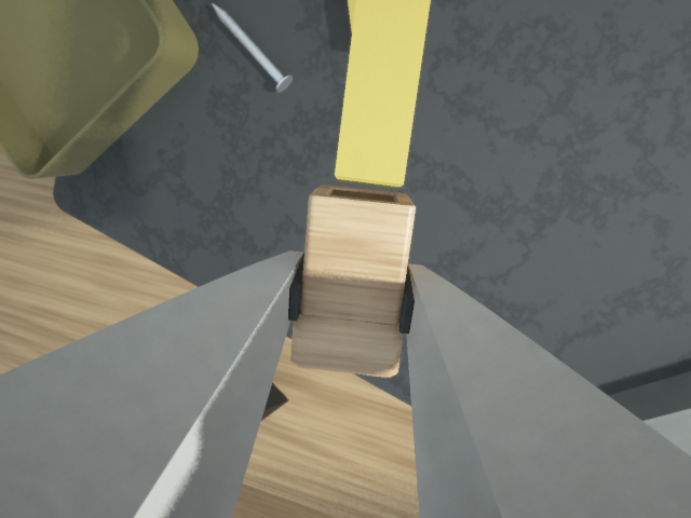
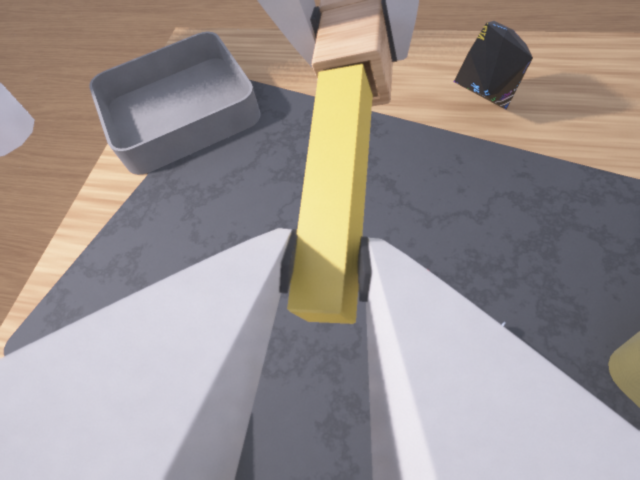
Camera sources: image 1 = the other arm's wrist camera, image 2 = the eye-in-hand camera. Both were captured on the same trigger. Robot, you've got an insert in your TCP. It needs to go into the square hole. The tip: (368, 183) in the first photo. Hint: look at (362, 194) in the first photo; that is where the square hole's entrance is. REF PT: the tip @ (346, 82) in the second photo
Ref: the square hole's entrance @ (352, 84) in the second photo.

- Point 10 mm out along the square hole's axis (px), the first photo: (367, 154)
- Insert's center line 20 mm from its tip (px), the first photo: (379, 100)
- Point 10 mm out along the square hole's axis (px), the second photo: (350, 103)
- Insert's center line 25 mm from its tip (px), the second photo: (340, 140)
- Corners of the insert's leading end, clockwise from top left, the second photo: (321, 71), (361, 64), (370, 93), (333, 98)
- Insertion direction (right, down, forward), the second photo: [0.12, -0.87, 0.47]
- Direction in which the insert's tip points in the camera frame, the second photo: [0.10, -0.93, 0.35]
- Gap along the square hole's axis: 3 mm
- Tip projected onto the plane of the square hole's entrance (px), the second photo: (347, 76)
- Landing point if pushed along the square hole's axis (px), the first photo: (366, 196)

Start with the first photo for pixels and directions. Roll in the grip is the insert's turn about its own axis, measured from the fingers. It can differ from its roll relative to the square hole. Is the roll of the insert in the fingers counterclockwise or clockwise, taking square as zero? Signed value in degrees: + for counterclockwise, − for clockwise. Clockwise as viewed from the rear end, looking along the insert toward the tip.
20

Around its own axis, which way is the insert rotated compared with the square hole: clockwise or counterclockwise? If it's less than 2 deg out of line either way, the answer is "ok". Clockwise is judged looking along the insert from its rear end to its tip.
ok

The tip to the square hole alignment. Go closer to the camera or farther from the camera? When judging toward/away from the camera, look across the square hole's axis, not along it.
Farther

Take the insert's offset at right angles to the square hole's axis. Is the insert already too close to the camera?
Yes

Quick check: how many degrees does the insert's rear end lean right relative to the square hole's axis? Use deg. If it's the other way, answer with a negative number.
1

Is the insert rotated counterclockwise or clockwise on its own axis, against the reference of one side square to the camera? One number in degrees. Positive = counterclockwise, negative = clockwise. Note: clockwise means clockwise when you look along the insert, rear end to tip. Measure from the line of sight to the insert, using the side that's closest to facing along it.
1

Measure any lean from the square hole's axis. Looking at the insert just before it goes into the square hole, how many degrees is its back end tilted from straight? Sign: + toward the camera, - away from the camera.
-7°

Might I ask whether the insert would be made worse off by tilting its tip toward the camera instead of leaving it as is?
Yes

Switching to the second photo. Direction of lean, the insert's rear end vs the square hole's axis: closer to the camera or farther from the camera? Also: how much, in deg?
7 deg farther

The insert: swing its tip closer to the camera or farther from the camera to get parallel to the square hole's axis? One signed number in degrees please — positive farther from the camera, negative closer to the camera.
7

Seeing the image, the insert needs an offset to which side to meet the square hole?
The right

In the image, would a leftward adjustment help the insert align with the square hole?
No
